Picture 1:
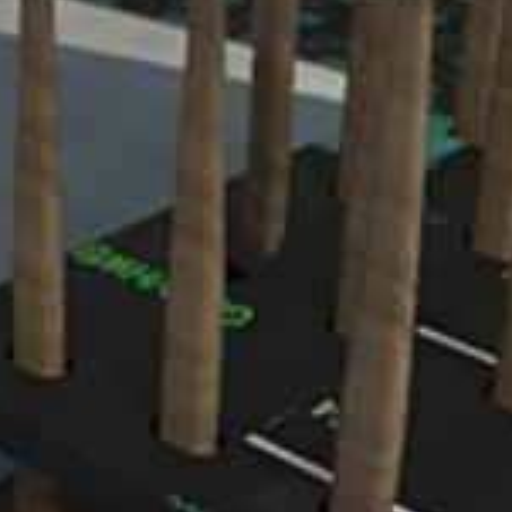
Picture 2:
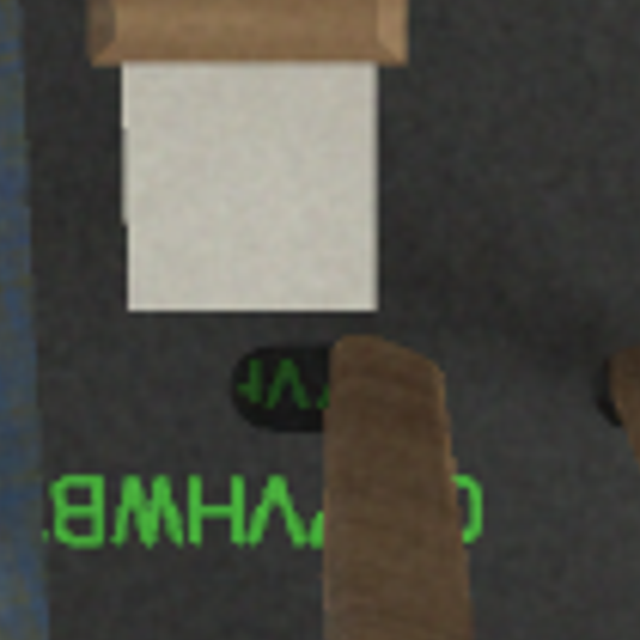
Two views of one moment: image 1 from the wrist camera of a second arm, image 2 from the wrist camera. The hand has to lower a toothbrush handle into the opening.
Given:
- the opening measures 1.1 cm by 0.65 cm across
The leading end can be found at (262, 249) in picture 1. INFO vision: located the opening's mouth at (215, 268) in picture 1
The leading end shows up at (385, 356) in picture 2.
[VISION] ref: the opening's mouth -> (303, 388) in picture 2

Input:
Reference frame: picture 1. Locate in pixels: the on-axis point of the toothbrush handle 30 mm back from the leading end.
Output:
(273, 60)
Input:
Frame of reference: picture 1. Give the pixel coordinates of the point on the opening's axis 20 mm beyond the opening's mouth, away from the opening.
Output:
(221, 147)
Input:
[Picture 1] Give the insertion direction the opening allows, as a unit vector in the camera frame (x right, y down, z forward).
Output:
[0.02, 0.88, 0.47]
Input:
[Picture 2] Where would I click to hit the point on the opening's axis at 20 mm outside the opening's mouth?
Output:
(297, 467)
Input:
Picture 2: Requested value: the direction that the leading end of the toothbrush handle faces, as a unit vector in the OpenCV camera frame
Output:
[0.00, -0.35, 0.94]
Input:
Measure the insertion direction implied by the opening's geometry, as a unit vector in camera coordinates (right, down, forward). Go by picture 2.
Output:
[0.00, -0.35, 0.94]
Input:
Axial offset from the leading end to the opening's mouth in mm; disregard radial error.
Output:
4 mm
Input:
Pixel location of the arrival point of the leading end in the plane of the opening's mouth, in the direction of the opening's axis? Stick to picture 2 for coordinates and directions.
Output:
(384, 342)
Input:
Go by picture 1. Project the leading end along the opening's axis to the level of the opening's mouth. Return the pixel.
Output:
(260, 274)
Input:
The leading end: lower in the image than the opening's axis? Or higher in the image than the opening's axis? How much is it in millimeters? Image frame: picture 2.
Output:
higher, 3 mm
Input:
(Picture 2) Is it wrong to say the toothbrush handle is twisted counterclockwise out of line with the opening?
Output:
Yes
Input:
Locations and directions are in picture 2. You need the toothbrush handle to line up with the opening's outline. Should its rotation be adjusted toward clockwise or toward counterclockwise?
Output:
It should be adjusted toward counterclockwise.
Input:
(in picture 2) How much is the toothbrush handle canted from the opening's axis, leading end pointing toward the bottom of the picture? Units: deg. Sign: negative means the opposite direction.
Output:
0
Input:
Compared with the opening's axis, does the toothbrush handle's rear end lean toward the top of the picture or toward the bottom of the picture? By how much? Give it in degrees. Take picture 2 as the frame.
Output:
0°
